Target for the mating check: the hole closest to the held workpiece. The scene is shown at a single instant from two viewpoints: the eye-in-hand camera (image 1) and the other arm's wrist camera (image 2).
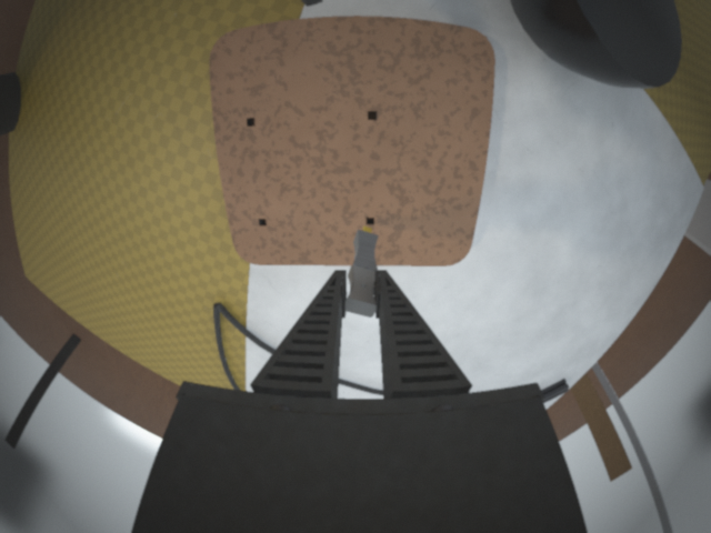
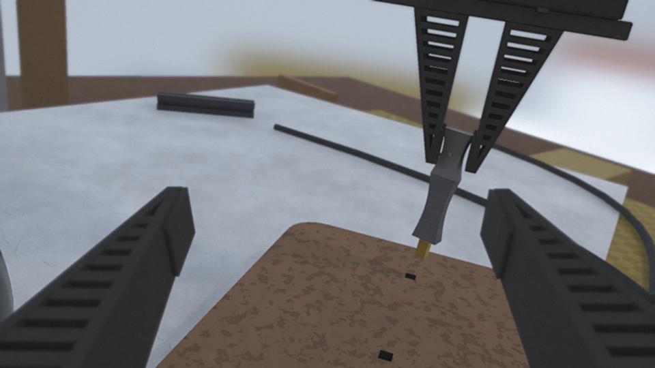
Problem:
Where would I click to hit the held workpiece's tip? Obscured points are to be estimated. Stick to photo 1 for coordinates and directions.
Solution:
(366, 230)

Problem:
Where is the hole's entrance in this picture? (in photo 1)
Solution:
(370, 221)

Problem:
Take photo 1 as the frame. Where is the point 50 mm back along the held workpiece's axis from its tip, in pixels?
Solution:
(360, 300)

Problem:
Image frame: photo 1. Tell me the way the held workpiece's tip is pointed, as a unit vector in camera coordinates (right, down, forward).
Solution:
[0.07, -0.61, 0.79]

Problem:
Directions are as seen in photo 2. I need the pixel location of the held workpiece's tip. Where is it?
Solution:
(420, 255)

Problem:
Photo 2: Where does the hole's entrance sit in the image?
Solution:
(410, 276)

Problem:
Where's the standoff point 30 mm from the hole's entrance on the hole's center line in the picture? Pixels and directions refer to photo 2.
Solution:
(425, 212)

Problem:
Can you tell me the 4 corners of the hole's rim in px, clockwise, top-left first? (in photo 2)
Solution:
(406, 272), (416, 275), (415, 280), (404, 277)

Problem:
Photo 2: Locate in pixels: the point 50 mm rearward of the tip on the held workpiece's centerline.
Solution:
(457, 141)

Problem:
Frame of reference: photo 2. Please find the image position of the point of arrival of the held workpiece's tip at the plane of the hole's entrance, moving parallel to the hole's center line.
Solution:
(415, 277)

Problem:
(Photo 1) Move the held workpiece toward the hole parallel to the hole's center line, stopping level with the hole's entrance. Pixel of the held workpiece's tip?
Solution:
(366, 222)

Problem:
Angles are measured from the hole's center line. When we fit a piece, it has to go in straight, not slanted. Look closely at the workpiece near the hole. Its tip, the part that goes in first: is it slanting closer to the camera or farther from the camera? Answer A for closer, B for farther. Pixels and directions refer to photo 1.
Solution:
A

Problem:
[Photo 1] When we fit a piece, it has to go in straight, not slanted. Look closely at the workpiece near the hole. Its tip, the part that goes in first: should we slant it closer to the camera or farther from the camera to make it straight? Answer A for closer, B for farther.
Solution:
B

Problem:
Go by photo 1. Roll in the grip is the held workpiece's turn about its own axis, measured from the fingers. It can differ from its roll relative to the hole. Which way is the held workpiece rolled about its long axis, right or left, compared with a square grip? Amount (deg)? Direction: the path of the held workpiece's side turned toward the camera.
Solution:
Unclear from this view: probably between 3.0° right and 39.0° right. A closer look or another angle would help.

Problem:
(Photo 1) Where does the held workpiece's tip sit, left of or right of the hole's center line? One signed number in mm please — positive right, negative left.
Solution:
-2.2

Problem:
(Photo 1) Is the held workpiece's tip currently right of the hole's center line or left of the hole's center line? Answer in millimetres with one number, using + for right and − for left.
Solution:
-2.2

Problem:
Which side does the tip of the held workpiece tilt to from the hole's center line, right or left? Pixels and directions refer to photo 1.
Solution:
right

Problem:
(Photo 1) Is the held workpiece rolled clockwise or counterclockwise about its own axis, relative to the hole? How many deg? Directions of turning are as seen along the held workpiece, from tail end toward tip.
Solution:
Hard to tell from this view: somewhere between 39.0° clockwise and 3.0° clockwise. A closer look or another angle would help.

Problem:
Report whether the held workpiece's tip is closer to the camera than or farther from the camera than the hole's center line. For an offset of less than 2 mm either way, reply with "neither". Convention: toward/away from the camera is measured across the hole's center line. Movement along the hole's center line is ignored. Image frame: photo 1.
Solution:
neither

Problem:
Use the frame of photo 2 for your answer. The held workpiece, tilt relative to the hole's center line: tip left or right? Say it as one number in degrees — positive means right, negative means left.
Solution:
-3.8

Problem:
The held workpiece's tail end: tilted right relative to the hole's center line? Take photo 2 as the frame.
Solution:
yes
